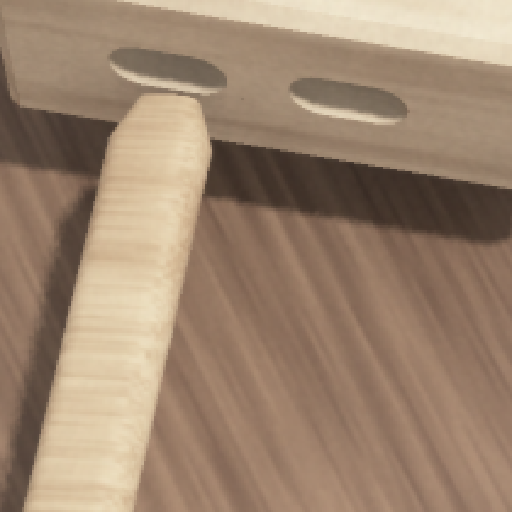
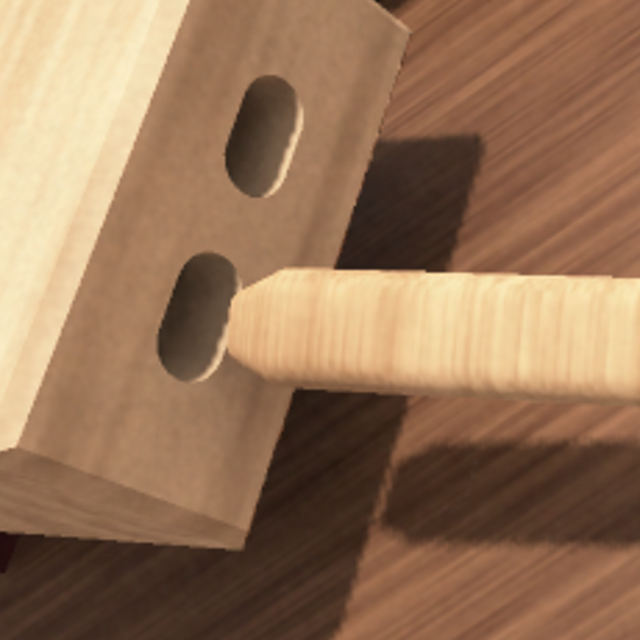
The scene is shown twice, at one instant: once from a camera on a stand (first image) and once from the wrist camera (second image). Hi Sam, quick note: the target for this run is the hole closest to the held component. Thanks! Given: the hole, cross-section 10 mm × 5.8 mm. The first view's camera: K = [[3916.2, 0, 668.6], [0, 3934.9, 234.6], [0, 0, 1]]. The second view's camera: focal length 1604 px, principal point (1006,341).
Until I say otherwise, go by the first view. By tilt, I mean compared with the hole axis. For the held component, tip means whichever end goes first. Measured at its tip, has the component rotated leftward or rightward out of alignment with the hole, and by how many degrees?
Leftward, 2°
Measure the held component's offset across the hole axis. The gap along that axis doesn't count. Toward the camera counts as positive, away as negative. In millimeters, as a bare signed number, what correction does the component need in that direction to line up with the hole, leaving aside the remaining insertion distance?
2
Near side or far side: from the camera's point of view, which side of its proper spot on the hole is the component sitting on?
Far side
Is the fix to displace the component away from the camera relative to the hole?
No
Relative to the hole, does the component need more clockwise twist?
Yes.
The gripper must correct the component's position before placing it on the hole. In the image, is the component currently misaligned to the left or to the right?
To the right
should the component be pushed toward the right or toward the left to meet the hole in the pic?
toward the left
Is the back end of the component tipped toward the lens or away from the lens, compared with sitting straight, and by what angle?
Away from the lens, 6°
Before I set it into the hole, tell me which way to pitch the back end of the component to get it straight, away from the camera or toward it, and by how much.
Toward the camera by 6°
